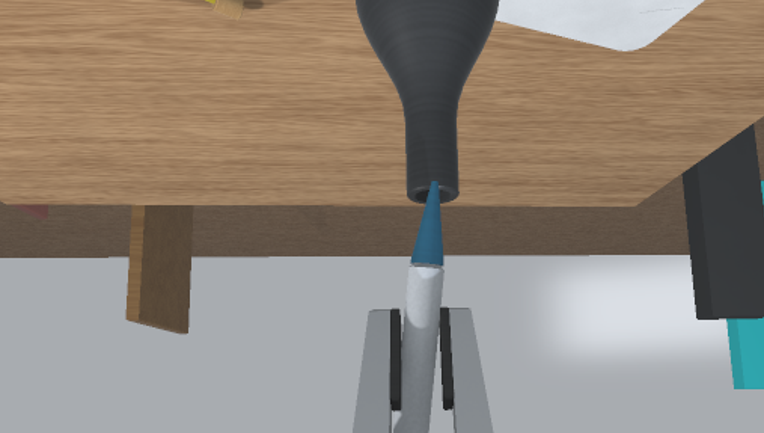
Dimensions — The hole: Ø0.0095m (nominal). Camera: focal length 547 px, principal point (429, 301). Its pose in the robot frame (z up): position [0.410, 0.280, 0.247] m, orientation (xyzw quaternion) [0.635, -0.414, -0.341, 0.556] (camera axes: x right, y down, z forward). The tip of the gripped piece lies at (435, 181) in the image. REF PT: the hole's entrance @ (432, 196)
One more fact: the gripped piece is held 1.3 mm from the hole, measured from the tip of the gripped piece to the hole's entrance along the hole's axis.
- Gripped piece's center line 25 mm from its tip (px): (424, 290)
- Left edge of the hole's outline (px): (414, 196)
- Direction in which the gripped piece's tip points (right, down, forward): [0.10, -1.00, 0.01]
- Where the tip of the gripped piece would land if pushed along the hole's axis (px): (434, 176)
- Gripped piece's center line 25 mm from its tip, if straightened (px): (438, 289)
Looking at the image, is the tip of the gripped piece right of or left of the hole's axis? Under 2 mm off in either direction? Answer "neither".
neither
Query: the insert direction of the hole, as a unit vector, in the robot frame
[0.00, 0.00, -1.00]
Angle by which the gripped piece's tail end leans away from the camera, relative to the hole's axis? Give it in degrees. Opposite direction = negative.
8
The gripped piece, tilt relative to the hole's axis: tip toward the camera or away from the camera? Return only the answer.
Toward
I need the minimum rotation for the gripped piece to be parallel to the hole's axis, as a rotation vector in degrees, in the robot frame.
[3, 10, 0]
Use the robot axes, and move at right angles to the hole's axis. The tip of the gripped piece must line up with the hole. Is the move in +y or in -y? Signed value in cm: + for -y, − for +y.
0.54
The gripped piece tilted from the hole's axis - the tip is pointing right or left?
Right
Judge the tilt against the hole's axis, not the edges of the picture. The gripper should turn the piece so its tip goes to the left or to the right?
So the tip goes to the left.
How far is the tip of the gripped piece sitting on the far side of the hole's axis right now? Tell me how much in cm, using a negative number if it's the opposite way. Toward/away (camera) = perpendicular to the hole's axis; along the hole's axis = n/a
-1.34
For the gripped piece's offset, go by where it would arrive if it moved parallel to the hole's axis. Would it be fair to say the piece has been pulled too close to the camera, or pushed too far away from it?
pulled
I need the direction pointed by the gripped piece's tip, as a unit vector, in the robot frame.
[0.17, -0.05, -0.98]
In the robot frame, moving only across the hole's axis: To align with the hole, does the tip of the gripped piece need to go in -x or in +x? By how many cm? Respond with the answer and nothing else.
1.23 cm -x
